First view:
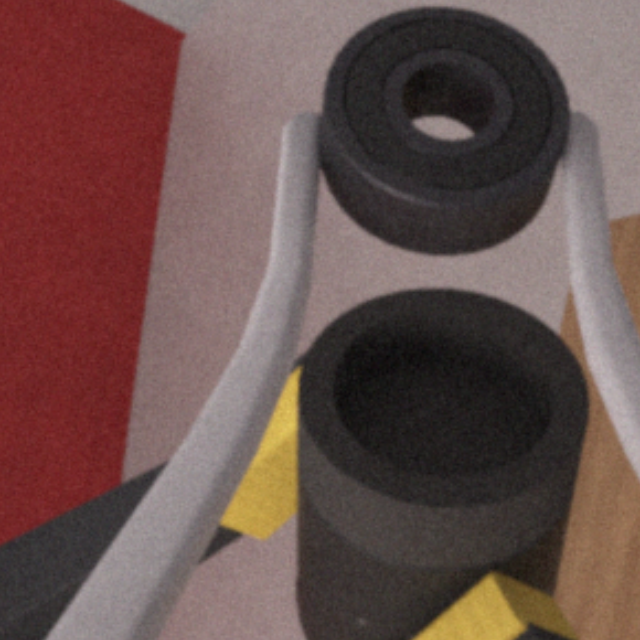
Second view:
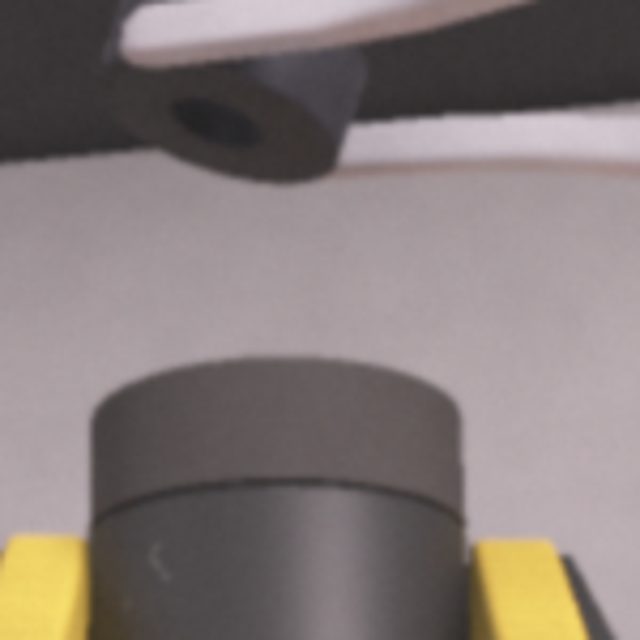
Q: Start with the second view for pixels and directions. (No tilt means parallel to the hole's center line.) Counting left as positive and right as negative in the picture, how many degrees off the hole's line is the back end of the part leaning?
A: -17°
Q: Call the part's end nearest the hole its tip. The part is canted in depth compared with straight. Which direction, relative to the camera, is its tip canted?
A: Away from the camera
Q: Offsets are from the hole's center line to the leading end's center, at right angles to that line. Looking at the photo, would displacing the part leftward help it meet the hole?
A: No
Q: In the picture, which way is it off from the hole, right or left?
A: left
